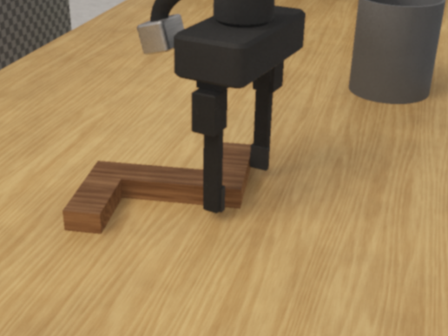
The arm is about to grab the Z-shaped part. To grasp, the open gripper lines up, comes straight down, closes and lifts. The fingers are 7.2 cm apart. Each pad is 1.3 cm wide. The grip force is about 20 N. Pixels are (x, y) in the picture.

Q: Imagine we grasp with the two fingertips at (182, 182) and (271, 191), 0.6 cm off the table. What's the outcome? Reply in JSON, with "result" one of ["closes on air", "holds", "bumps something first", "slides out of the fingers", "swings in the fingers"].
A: {"result": "bumps something first"}
